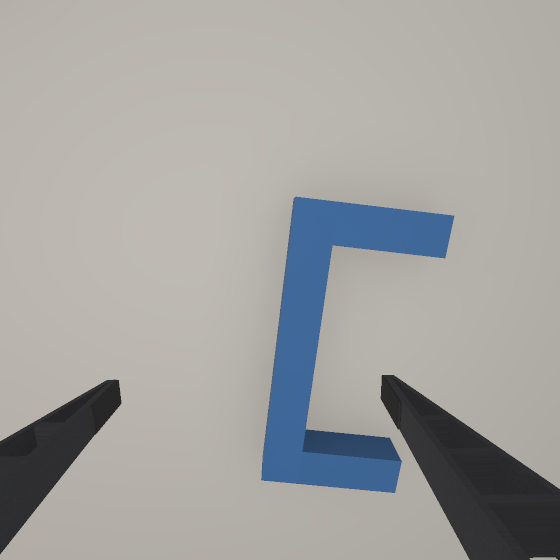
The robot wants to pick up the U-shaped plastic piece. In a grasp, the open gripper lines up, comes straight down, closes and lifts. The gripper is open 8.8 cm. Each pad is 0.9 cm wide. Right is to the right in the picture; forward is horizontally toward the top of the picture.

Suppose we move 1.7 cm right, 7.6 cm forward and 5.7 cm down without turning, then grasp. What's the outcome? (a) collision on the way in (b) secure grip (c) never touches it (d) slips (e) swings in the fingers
c

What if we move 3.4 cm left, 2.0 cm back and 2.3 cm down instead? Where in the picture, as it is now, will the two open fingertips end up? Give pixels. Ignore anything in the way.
[69, 407] and [280, 403]

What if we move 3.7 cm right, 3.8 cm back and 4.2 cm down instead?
[244, 416] and [424, 413]
